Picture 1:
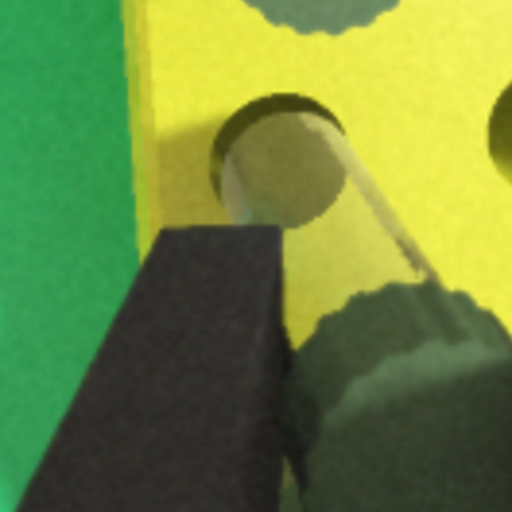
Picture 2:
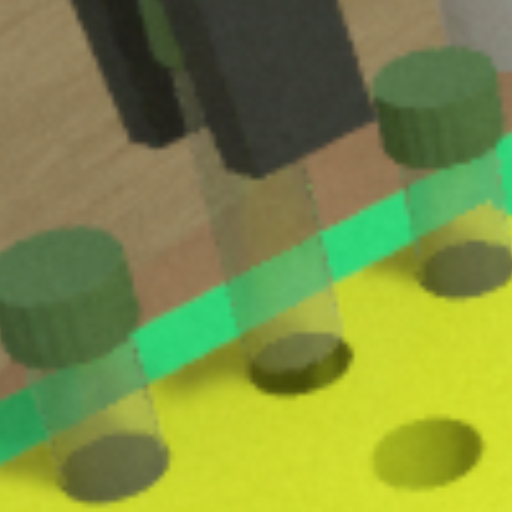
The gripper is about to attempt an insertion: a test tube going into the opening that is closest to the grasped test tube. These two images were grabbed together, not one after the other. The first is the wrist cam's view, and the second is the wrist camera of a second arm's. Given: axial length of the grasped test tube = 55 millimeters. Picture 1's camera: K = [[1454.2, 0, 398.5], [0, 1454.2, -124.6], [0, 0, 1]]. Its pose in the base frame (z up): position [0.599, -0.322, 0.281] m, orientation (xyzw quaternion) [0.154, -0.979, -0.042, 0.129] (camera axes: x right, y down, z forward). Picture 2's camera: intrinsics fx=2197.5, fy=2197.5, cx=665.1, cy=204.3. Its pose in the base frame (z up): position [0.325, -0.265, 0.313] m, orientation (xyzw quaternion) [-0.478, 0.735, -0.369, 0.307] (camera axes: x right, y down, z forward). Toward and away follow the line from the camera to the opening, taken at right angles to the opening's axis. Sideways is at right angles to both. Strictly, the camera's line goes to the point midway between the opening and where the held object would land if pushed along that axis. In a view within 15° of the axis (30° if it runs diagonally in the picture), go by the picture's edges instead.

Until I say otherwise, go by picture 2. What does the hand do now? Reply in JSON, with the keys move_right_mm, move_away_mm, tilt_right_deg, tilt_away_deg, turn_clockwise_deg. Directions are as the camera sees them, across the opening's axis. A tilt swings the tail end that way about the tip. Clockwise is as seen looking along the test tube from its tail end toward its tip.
{"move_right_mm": 0.2, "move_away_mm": 0.3, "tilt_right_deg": 0, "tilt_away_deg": 0, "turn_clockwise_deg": 0}
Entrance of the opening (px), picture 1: (280, 162)
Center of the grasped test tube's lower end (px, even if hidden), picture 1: (287, 175)
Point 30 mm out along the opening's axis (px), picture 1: (342, 283)
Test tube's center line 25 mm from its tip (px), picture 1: (340, 277)
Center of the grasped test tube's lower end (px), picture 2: (294, 345)
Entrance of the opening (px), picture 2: (300, 363)
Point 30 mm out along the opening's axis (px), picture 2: (254, 169)
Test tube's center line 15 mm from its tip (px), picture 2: (271, 249)
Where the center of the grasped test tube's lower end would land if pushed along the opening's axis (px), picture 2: (298, 365)
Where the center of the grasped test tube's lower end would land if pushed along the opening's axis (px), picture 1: (282, 165)
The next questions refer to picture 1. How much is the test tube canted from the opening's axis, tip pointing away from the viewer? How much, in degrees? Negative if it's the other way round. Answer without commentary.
0.0
